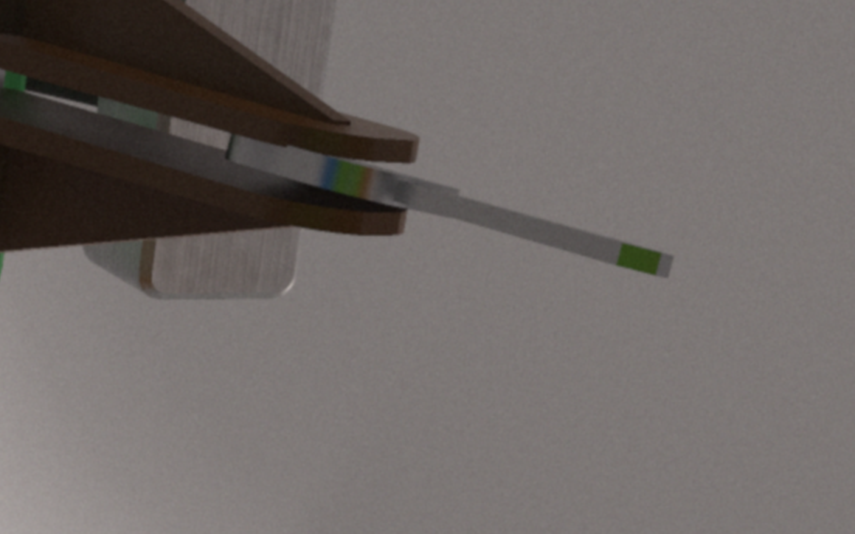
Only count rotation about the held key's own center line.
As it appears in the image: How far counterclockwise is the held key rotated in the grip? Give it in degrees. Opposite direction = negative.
-7
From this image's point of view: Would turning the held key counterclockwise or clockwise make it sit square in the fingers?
counterclockwise
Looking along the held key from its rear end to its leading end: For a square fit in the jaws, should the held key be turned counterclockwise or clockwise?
clockwise
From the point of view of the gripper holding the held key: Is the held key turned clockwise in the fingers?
no
